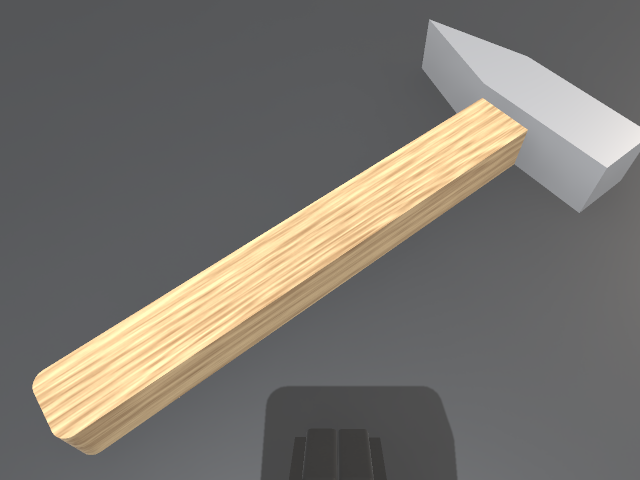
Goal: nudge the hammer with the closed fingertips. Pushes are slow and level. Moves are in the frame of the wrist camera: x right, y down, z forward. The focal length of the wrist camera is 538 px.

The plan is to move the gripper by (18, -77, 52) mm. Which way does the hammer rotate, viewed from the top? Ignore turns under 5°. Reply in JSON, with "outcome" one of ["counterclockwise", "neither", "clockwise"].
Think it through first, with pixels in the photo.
The push goes from (337, 457) to (387, 167).
In the photo, it goes mostly up.
The center of mass is at (508, 129). Projected to the push's height, it's at (505, 135).
The push's line passes left of the center of mass.
Pushing up, left of the center of mass, turns it clockwise.
Answer: {"outcome": "clockwise"}
